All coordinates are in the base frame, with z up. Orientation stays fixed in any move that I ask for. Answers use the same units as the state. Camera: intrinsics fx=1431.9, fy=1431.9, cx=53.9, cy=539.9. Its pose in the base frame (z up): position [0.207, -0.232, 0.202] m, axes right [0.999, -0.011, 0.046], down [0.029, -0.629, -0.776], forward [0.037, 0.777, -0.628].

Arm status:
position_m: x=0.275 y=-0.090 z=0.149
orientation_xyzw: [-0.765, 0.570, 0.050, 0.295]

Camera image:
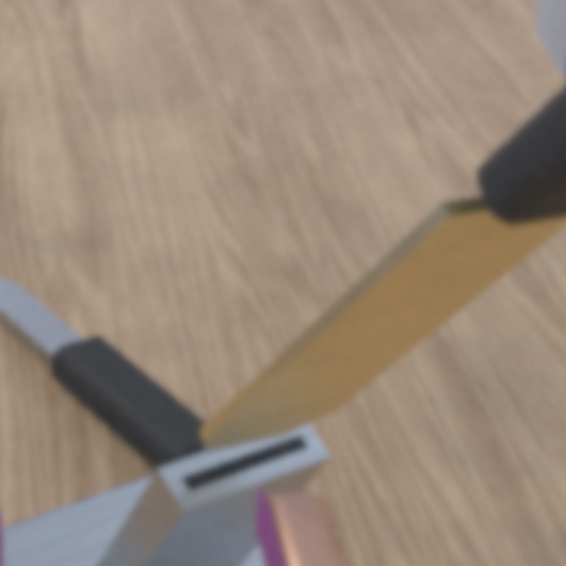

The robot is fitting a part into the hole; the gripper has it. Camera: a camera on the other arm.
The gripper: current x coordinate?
0.275 m

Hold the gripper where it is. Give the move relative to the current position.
x=0.000 y=0.000 z=0.000
